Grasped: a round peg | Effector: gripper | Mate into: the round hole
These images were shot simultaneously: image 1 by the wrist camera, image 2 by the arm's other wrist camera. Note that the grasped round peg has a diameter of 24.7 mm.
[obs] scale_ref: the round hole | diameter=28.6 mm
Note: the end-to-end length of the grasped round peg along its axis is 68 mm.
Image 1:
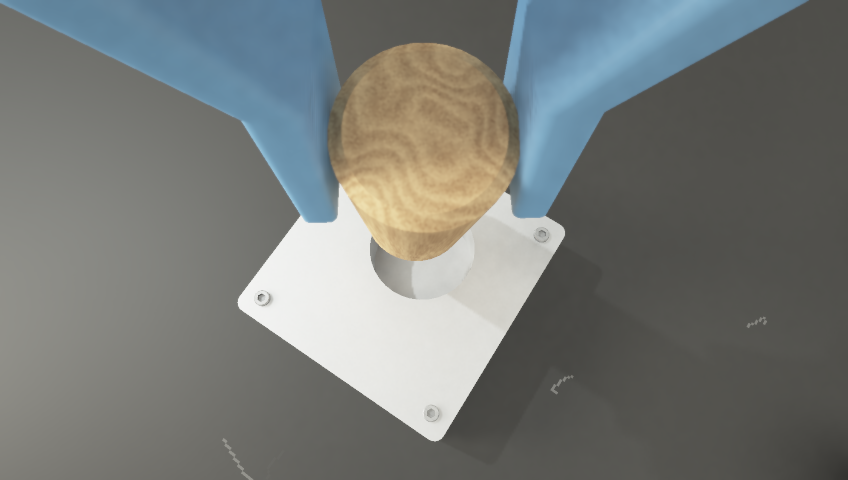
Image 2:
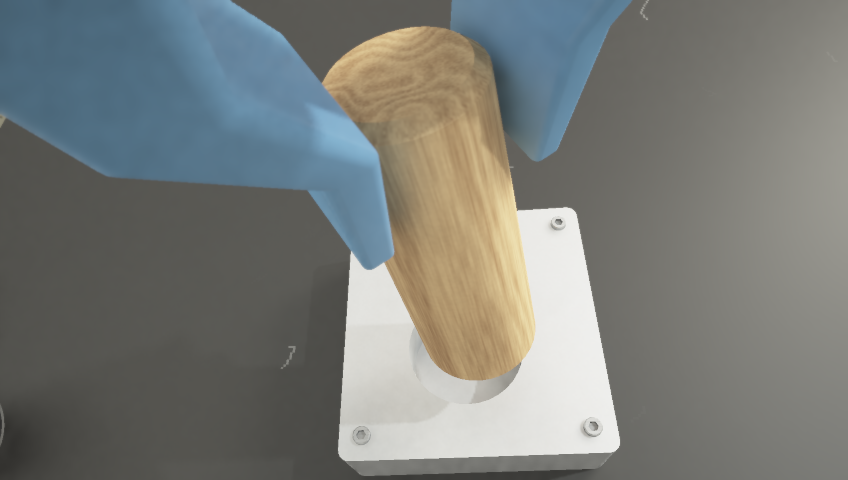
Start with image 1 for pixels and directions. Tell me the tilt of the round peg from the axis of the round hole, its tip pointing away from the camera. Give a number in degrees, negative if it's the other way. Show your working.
If it were straight, the round peg would be seen about 20° from end-on
It's seen about 8° from end-on
Its rear end leans 20 - 8 = 12° closer to the camera, so its tip points farther from the camera
Answer: +12
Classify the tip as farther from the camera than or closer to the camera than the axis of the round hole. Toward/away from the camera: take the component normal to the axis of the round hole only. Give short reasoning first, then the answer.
Image 1: tip at (416, 211), round hole at (422, 247)
Image 2: tip at (479, 332), round hole at (465, 346)
Let g be the gap along the axis, d the offset away from image 1's camera, and s the offset to the right in image 1
s ≈ -1.0 mm
In image 1 it looks 9.0 mm out along the axis: 0.27 g + 0.96 d + 0.01 s = 9.0
In image 2 it looks 2.8 mm out along the axis: 0.36 g - 0.77 d - 0.53 s = 2.8
Solving: g = 16.5 mm, d = 4.8 mm
Answer: farther
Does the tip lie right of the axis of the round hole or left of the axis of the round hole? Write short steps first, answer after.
Tip at (416, 211), round hole at (422, 247)
Gap along the axis ≈ 16.5 mm
Pushed straight in, it lands at (417, 231)
Its miss has a component of 3.7 px left
Scale that way ≈ 3.66 px/mm
Offset = 3.7 / 3.66 = 1.0 mm
Answer: left
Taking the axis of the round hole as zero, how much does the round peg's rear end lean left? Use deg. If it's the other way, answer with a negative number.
-2
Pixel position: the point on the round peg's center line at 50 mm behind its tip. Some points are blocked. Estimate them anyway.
(421, 165)
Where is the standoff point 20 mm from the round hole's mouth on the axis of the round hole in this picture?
(421, 224)
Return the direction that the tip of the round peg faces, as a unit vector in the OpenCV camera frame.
[-0.03, 0.10, 0.99]
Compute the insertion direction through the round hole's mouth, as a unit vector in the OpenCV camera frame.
[0.01, 0.29, 0.96]
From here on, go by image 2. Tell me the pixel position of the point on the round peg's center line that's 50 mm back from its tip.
(428, 170)
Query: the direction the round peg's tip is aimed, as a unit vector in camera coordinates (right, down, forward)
[0.23, 0.63, 0.74]
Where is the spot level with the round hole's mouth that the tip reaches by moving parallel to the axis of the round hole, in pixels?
(480, 358)
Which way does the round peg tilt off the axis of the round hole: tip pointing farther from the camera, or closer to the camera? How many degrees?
closer, 8°
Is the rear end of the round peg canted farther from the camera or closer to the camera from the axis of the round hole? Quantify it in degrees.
farther, 8°
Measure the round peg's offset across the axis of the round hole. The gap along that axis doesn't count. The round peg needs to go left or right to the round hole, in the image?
Left
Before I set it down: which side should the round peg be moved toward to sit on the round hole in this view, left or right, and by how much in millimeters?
Left, 3.6 millimeters
